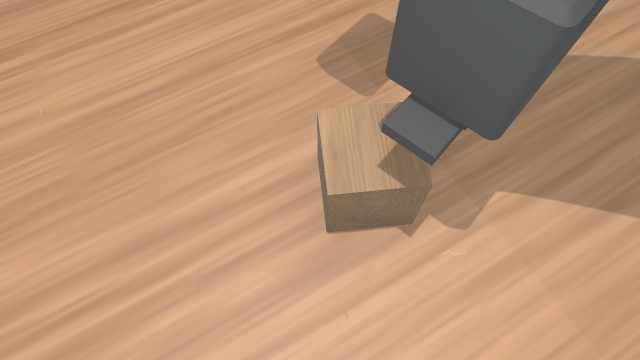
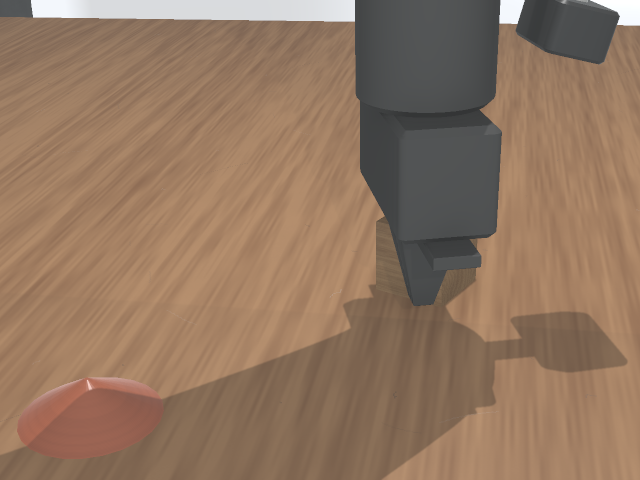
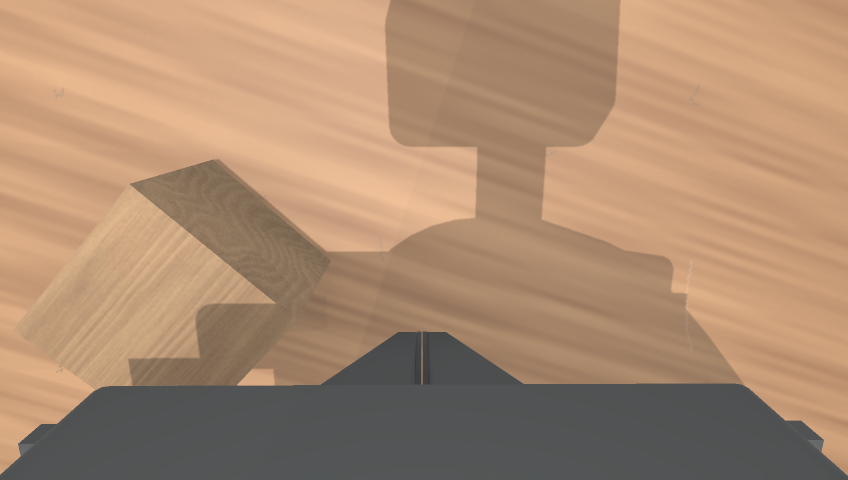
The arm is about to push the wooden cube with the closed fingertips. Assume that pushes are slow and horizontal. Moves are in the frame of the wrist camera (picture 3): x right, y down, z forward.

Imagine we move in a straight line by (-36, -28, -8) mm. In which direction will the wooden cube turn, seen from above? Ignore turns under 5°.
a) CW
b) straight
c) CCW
c

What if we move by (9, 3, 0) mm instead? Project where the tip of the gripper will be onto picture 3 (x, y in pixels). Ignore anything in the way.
(457, 359)

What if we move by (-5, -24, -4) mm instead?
(402, 254)

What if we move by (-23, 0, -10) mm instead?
(323, 357)
